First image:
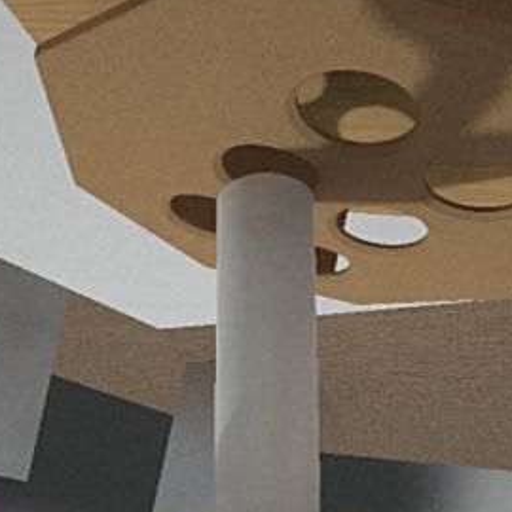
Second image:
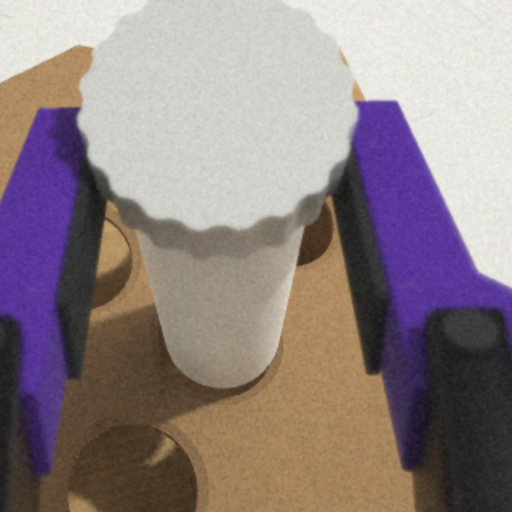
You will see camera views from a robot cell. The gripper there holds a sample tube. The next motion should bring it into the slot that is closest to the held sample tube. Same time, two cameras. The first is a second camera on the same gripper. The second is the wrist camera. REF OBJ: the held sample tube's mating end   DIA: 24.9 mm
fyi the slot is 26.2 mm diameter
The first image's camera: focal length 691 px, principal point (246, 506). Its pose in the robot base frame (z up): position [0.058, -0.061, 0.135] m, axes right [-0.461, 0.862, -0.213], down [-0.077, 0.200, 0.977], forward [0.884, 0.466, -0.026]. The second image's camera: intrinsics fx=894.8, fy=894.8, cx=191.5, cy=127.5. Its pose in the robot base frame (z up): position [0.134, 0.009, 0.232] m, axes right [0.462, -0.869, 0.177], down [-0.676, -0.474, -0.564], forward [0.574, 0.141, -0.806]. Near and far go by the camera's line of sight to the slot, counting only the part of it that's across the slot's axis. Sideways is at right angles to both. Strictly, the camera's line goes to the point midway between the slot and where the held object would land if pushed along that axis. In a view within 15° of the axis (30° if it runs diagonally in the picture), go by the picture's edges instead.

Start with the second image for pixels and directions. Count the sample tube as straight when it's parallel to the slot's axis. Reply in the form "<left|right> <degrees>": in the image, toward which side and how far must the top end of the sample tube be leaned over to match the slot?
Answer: right 7
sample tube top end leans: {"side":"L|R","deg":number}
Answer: {"side":"L","deg":7}
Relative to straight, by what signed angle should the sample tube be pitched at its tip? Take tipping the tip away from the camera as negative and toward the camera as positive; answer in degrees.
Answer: +13°
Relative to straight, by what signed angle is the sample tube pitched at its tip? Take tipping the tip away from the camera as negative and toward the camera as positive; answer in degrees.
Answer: -13°
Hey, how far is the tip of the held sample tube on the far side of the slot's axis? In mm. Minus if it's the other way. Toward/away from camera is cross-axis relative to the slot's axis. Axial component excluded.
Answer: -1.0
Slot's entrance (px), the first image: (269, 178)
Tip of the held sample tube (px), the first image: (265, 200)
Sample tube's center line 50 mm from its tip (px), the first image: (266, 387)
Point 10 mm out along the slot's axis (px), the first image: (261, 216)
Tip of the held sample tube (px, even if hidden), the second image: (221, 330)
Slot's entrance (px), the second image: (217, 337)
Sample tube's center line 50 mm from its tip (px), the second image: (220, 256)
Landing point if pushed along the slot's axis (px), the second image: (216, 341)
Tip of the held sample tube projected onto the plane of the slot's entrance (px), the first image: (270, 177)
